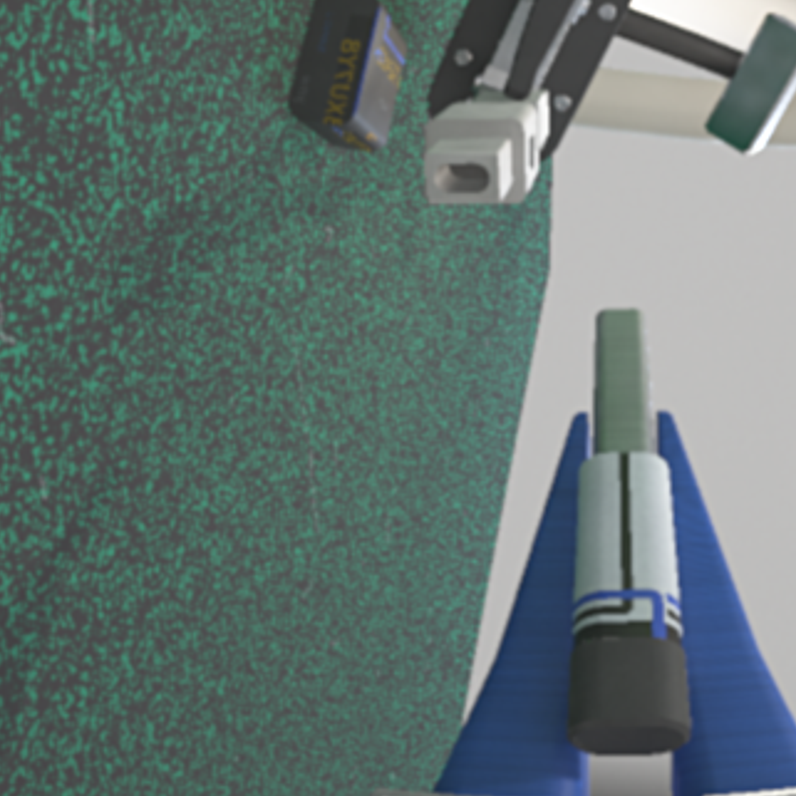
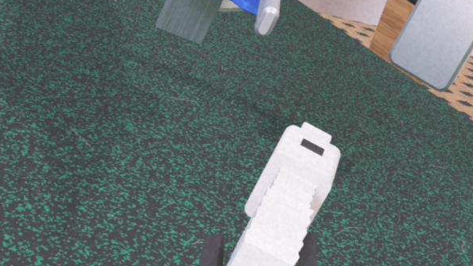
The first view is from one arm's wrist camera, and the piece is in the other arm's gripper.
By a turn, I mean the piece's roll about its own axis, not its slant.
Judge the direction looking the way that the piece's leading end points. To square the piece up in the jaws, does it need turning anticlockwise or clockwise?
anticlockwise
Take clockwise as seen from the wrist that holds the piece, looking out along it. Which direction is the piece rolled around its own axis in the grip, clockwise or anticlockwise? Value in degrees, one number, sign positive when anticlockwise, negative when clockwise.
-27.1
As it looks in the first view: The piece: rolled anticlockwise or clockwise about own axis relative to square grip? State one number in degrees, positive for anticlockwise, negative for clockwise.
27.1
